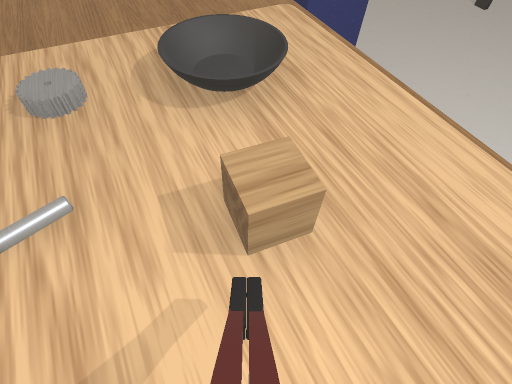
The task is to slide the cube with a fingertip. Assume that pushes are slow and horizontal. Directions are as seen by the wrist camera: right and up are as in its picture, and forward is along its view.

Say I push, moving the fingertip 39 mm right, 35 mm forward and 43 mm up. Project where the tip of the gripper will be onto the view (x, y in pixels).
[313, 194]

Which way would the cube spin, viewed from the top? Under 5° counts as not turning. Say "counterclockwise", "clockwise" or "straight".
counterclockwise
